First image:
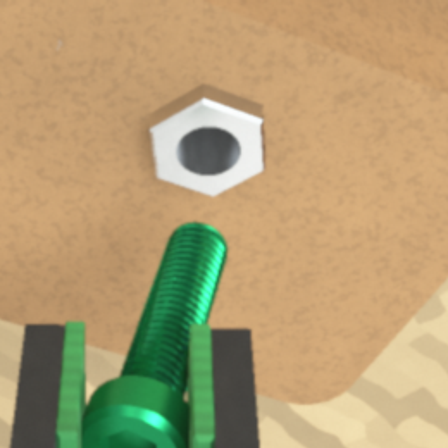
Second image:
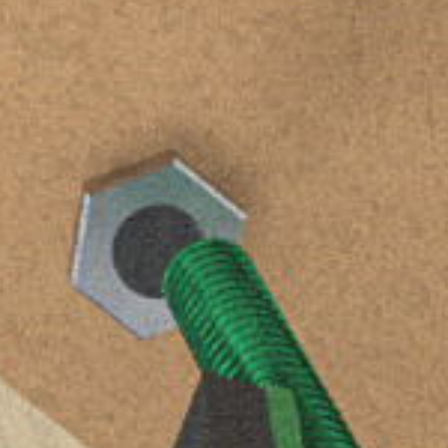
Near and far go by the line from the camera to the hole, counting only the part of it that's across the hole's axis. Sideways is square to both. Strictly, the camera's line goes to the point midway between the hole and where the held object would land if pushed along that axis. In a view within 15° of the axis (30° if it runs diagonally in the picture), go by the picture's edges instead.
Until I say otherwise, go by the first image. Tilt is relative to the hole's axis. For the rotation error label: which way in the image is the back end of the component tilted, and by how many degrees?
Left, 11°
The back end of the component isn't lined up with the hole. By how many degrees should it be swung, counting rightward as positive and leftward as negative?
+11°
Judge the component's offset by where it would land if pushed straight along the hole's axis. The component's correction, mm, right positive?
1.4 mm
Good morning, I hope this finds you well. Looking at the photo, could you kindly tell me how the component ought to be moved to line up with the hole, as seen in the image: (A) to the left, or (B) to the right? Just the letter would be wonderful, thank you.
B
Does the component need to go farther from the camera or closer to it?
Closer to the camera, by 2.7 mm.
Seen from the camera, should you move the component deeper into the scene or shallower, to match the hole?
Shallower
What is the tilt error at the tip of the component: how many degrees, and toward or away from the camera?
12° away from the camera
